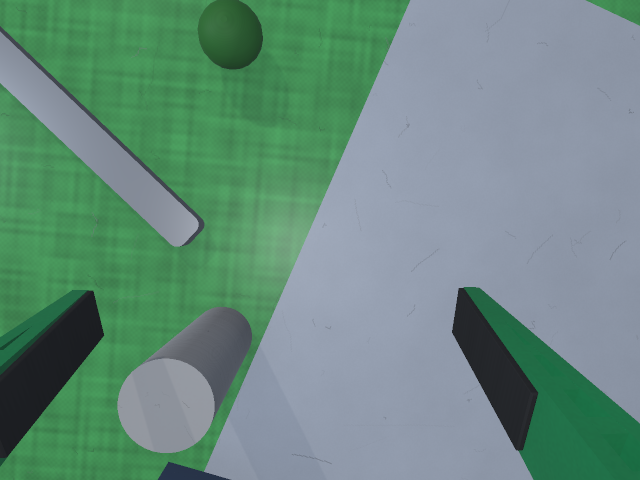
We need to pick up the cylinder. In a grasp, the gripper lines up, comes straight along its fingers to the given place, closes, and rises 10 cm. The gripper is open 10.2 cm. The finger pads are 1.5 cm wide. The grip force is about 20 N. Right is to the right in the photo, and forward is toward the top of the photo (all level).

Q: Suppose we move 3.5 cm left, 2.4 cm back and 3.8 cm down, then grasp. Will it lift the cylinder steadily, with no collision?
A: Yes.

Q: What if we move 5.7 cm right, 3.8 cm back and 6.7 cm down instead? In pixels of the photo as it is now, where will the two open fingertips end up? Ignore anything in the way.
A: [305, 361] and [525, 359]

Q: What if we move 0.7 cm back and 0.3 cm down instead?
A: [106, 333] and [450, 330]
